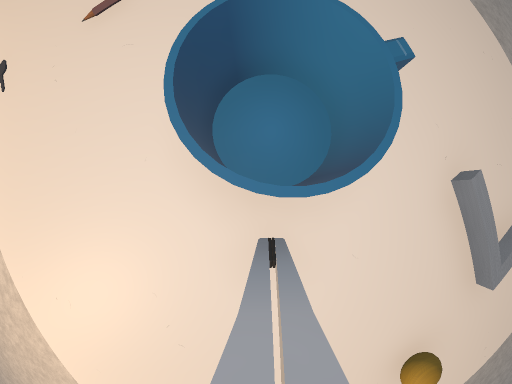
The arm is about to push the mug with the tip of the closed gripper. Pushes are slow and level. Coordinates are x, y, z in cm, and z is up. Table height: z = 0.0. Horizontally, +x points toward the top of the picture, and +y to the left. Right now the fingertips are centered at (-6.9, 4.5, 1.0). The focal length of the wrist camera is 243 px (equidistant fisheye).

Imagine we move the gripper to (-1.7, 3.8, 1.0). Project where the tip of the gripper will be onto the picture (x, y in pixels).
(283, 155)

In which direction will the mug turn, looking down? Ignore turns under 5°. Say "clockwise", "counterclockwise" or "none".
none

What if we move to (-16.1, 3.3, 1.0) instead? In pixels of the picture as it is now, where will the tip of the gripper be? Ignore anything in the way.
(285, 358)

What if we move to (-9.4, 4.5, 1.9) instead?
(271, 283)
